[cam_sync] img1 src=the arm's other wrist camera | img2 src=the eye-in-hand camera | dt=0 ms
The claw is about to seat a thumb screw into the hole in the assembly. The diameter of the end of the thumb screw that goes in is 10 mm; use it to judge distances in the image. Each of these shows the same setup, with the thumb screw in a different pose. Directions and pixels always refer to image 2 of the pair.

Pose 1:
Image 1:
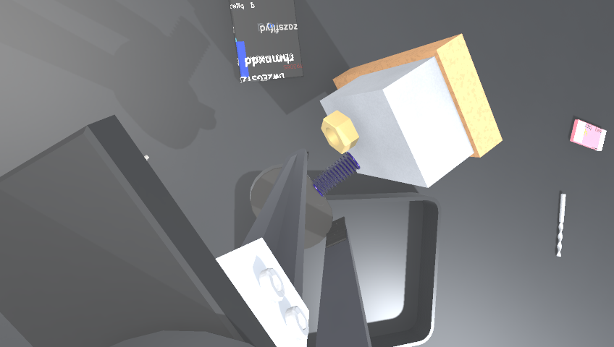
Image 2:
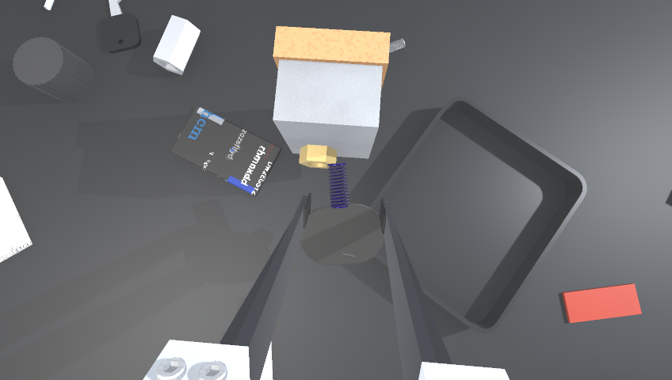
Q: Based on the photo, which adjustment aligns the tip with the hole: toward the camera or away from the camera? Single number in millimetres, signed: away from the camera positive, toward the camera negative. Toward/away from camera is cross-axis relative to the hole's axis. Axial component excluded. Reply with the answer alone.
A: 15
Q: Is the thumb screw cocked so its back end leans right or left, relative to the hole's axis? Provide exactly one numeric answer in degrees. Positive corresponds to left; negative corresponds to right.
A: -9
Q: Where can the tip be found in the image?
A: (336, 163)
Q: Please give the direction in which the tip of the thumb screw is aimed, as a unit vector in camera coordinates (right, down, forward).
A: [-0.07, -0.99, -0.11]
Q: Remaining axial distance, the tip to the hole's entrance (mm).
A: 1 mm

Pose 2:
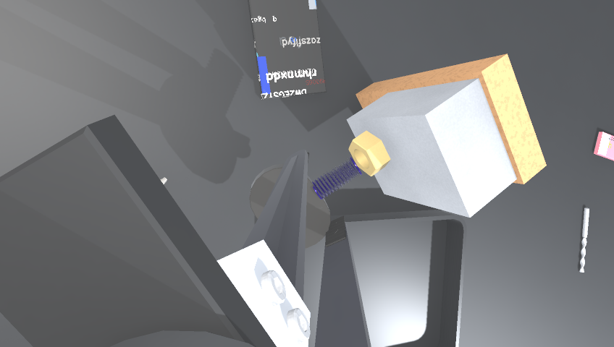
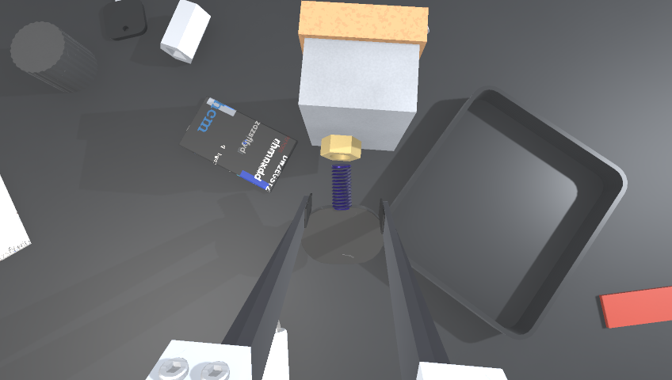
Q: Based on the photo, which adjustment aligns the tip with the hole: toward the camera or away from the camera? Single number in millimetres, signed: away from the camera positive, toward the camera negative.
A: 1
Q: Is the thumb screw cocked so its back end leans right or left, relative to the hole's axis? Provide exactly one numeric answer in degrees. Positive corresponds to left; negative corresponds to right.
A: -5
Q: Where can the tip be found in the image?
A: (341, 164)
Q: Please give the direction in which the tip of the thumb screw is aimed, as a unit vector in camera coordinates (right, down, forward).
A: [-0.02, -0.98, -0.20]
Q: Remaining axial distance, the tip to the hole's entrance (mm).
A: 4 mm

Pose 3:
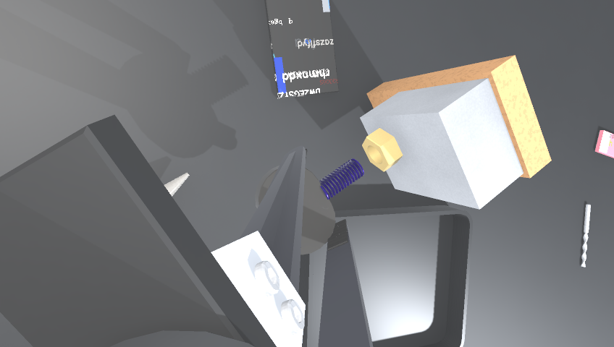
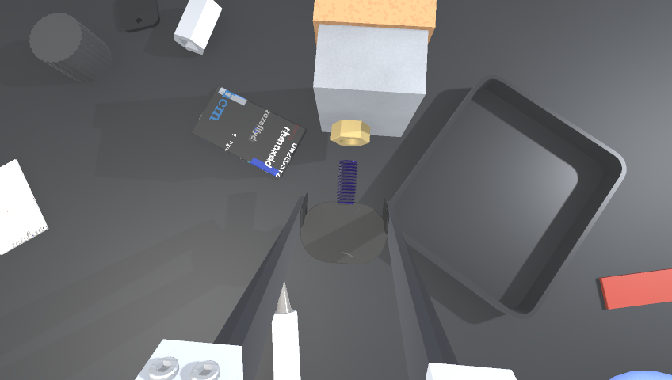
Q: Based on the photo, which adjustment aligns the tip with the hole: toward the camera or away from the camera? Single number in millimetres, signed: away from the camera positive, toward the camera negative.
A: 0
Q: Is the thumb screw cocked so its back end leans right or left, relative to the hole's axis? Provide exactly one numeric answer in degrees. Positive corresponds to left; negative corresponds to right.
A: 0
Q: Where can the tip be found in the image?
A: (348, 162)
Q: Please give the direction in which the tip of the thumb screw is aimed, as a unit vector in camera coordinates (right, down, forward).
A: [0.08, -0.99, 0.14]
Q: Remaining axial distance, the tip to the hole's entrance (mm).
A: 11 mm

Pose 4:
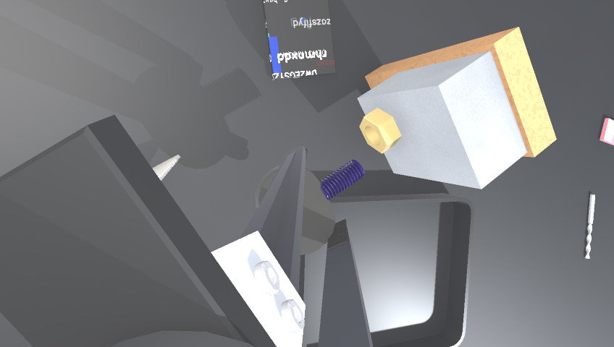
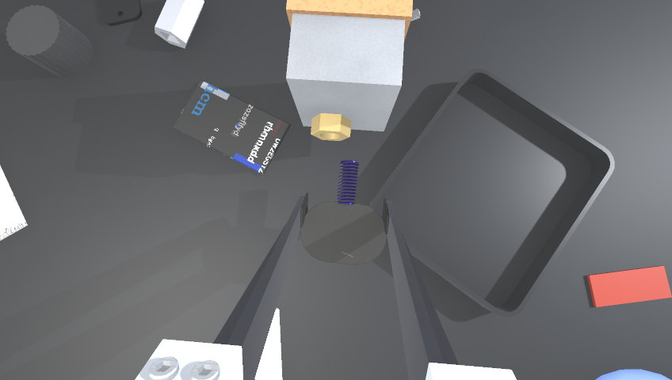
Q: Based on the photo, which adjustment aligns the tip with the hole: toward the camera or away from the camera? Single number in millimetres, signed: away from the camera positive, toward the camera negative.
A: -4
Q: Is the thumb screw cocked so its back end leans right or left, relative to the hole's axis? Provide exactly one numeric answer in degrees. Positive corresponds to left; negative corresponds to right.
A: 1
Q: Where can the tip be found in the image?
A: (349, 162)
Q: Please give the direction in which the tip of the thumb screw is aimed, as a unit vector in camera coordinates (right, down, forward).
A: [0.09, -0.99, 0.13]
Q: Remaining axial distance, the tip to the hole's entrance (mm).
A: 12 mm

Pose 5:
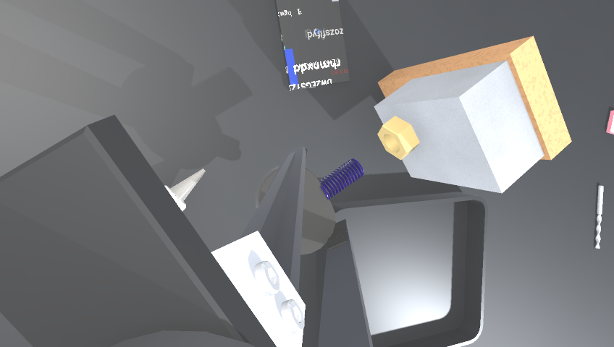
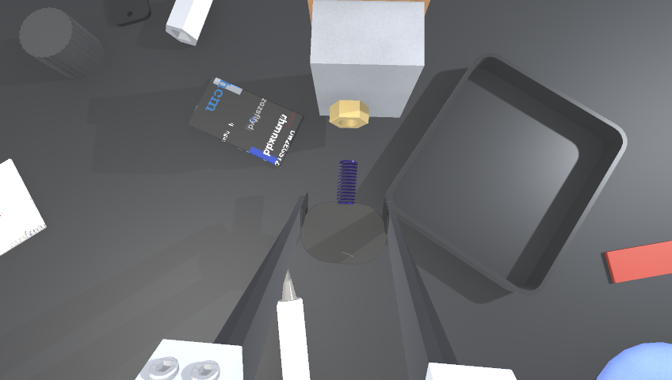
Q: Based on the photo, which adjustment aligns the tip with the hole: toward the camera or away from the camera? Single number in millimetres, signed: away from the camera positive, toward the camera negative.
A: -3
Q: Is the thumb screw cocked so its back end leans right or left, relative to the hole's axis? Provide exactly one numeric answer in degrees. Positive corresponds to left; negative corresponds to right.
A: 2
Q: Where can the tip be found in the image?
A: (348, 162)
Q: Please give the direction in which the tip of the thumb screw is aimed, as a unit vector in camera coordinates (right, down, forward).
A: [0.08, -0.99, 0.14]
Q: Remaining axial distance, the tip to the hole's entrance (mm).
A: 19 mm

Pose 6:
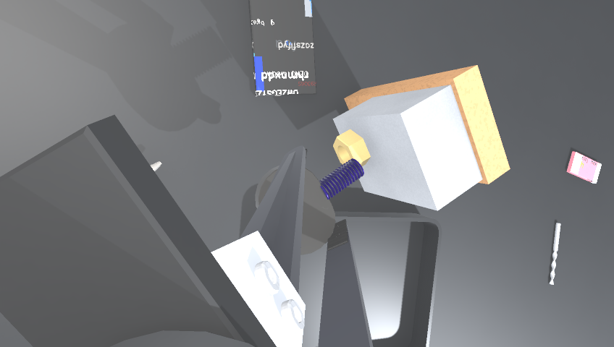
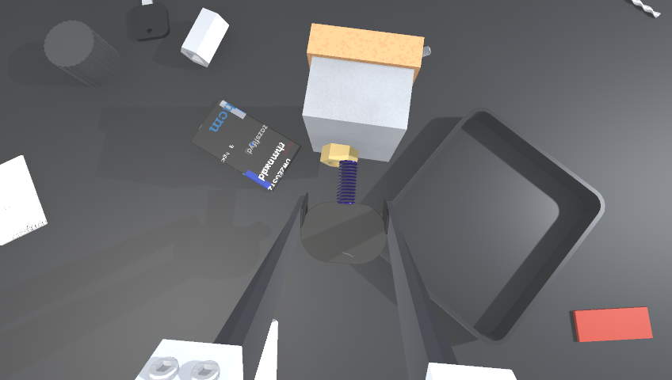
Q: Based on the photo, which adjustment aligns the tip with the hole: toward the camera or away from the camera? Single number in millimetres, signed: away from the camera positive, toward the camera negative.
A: 10
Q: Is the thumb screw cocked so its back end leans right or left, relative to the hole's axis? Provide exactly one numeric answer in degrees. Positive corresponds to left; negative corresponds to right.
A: -4
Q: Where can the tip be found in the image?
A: (348, 162)
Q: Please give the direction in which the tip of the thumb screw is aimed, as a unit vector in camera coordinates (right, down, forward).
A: [0.08, -0.99, 0.14]
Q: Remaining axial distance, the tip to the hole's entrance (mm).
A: 0 mm
